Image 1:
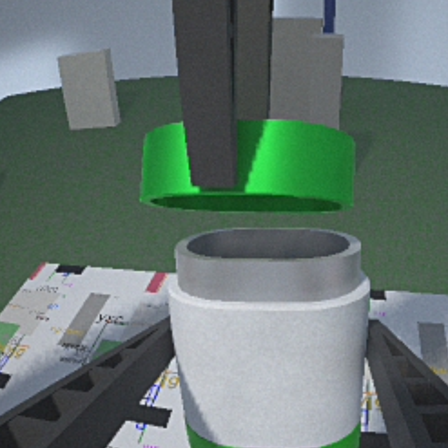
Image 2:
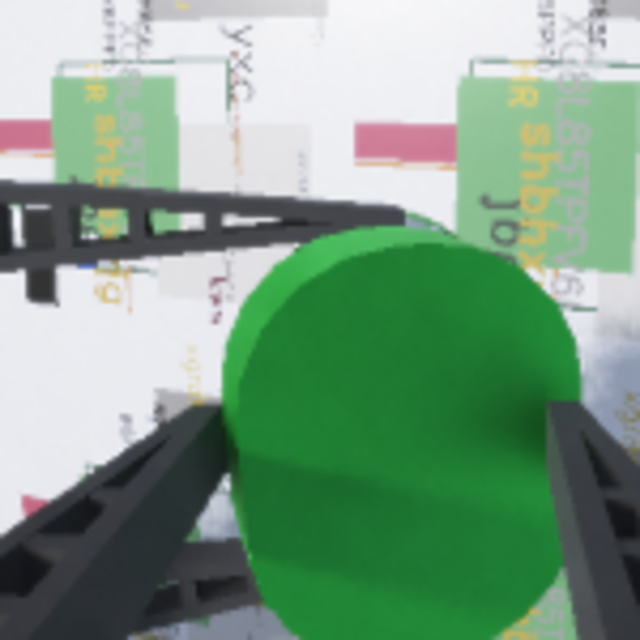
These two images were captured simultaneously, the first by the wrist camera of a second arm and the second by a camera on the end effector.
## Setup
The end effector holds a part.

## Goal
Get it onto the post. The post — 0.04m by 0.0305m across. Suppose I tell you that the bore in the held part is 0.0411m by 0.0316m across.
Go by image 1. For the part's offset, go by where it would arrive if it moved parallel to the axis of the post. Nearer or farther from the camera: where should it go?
nearer
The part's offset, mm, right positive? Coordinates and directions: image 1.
-4.6 mm
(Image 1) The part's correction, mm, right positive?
4.6 mm
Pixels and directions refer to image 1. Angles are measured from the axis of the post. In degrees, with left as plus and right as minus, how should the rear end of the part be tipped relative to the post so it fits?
+3°
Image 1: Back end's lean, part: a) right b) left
a
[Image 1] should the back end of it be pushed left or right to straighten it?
left
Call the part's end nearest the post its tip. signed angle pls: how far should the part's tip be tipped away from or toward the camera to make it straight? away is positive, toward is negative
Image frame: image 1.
+15°
